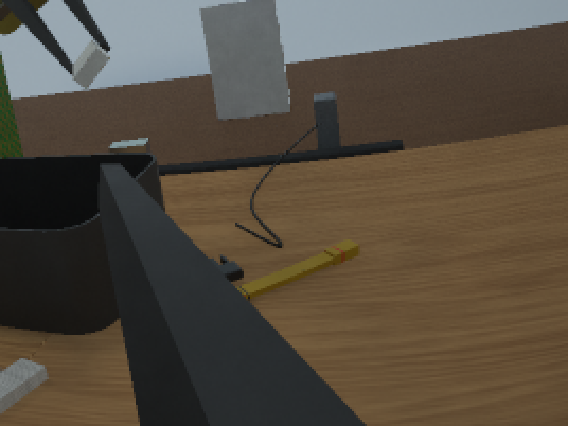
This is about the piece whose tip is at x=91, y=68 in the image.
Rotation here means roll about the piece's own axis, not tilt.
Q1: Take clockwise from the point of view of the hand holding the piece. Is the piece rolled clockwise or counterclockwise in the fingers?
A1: clockwise

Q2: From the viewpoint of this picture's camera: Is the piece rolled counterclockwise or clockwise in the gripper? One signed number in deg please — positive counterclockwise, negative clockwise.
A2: +11.9

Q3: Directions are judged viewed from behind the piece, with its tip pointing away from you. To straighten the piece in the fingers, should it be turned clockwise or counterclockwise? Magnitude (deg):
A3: counterclockwise, 11.9 degrees
